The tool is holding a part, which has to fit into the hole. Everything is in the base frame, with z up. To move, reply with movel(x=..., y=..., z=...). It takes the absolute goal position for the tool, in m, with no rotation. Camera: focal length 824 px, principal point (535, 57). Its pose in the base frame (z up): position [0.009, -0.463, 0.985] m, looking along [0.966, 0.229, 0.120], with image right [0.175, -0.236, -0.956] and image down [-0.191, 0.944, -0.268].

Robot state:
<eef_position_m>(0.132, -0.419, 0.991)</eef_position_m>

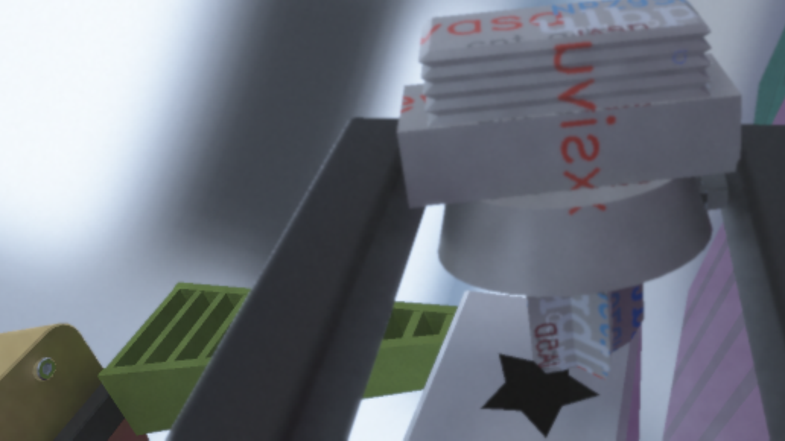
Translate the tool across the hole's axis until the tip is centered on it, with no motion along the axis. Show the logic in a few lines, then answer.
Now at (0.132, -0.419, 0.991)
Move by (0.000, 0.002, 0.007)
x: 0.132 + 0.000 = 0.132
y: -0.419 + 0.002 = -0.417
z: 0.991 + 0.007 = 0.998
Answer: movel(x=0.132, y=-0.417, z=0.998)
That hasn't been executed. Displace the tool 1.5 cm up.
movel(x=0.132, y=-0.419, z=1.006)
